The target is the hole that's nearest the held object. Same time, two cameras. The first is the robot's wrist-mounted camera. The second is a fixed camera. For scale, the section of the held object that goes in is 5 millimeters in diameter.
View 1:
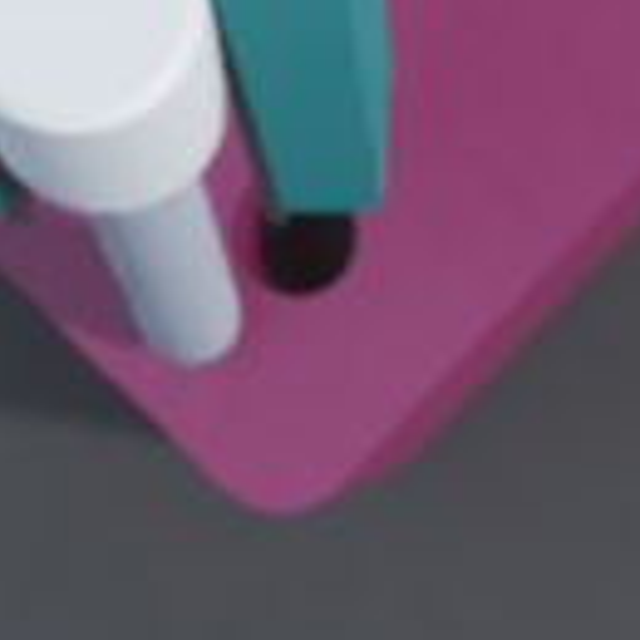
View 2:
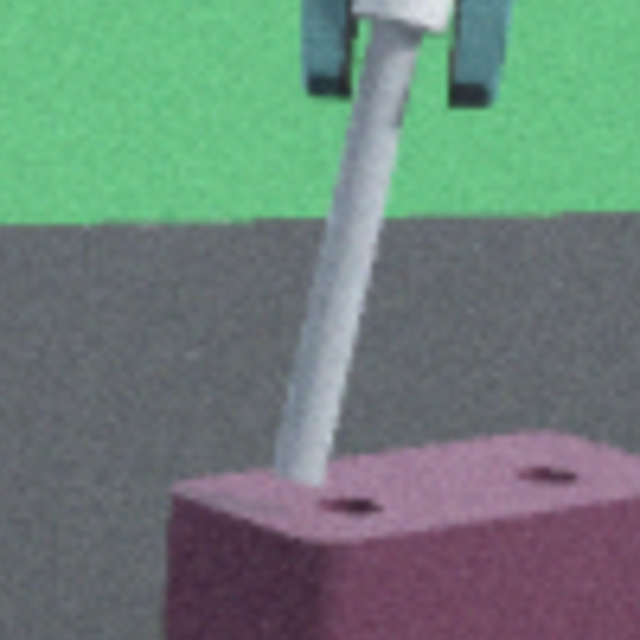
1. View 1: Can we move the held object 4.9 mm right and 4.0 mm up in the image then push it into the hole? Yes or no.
No. Swing the held object's back end 8.4° left and 12.2° down in the image, pivoting on its leading end. Then make that move, and slide it straight in.
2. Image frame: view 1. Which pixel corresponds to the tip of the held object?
(189, 313)
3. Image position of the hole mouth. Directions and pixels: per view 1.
(294, 232)
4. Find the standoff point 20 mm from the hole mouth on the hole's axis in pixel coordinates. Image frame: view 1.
(213, 234)
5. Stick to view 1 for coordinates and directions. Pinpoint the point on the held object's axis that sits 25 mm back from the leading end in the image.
(147, 204)
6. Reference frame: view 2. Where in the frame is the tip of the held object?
(295, 480)
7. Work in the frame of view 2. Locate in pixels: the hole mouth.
(349, 505)
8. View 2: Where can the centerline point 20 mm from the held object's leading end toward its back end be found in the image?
(342, 273)
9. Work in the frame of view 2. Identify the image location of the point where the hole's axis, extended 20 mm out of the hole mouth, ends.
(361, 301)
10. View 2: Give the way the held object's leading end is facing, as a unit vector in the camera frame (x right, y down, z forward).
[-0.21, 0.97, 0.06]
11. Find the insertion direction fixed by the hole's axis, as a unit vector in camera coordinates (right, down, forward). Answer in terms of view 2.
[-0.04, 0.97, 0.25]
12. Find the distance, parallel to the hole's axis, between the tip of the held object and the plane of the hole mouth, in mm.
3.1 mm
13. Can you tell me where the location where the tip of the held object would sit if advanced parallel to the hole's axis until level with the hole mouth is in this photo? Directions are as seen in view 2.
(294, 512)
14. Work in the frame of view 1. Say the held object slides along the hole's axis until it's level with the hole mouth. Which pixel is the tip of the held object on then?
(202, 312)
